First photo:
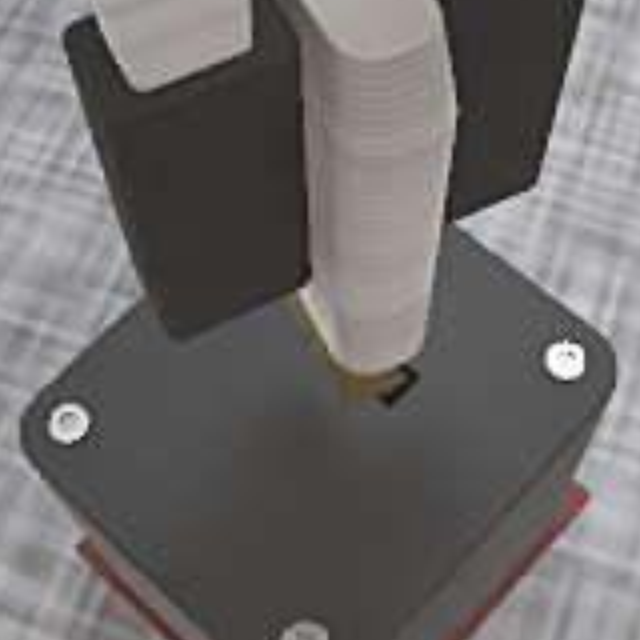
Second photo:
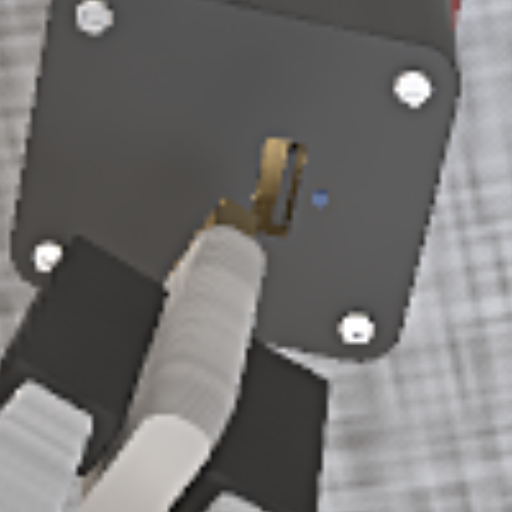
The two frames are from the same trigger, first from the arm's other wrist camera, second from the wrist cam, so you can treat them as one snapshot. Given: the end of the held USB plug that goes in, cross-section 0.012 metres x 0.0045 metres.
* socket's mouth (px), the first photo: [359, 355]
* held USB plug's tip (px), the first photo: [339, 341]
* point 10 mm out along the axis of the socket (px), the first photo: [358, 306]
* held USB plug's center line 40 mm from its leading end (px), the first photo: [337, 28]
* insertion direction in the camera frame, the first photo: [0.01, 0.40, 0.91]
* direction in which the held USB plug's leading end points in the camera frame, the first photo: [-0.01, 0.38, 0.92]
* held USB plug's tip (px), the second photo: [213, 246]
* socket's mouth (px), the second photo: [276, 188]
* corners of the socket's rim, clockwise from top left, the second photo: [266, 137], [307, 145], [286, 238], [247, 229]
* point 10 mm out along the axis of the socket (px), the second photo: [269, 220]
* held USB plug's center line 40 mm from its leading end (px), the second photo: [155, 443]
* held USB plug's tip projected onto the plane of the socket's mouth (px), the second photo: [228, 198]
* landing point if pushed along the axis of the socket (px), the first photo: [343, 408]
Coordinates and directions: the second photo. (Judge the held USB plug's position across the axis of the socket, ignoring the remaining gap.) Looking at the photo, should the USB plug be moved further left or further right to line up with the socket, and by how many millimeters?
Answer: Further right, 5.1 mm
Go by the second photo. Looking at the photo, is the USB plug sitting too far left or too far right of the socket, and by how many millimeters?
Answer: Too far left, 5.1 mm
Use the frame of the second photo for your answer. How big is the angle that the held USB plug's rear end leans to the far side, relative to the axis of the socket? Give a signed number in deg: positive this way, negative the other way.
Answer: 2
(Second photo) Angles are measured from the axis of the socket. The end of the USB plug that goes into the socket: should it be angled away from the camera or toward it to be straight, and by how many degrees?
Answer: Away from the camera, 2°
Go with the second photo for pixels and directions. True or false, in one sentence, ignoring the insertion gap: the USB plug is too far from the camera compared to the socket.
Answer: True, it is too far from the camera.
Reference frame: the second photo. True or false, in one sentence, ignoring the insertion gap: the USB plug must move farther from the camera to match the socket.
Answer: False, it must not move farther from the camera.
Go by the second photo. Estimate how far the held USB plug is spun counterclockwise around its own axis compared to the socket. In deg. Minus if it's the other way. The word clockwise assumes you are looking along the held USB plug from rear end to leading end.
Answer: -21
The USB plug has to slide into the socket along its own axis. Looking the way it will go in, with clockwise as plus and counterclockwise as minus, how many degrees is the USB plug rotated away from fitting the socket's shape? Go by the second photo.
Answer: +21°
